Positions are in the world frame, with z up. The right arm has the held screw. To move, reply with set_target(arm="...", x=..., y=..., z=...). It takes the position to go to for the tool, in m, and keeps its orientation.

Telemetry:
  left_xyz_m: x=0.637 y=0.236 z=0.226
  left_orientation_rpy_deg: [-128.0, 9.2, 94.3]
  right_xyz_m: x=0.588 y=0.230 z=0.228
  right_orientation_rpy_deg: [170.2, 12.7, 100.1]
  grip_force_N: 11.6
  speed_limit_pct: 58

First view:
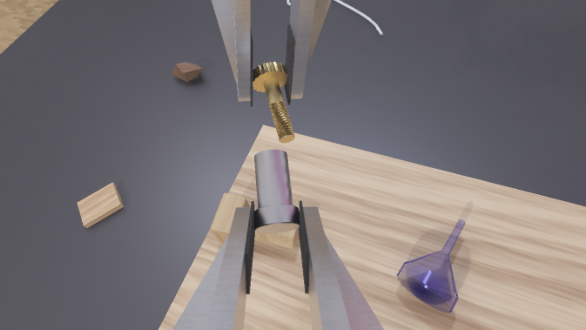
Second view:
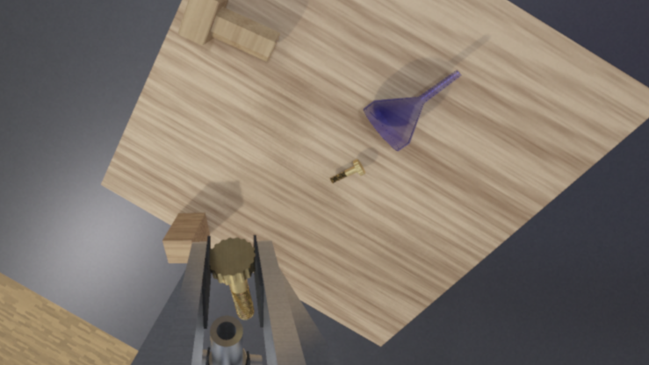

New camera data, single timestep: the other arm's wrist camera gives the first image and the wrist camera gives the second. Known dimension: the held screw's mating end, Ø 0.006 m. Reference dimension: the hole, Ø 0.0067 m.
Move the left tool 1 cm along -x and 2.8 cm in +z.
set_target(arm="left", x=0.627, y=0.236, z=0.254)
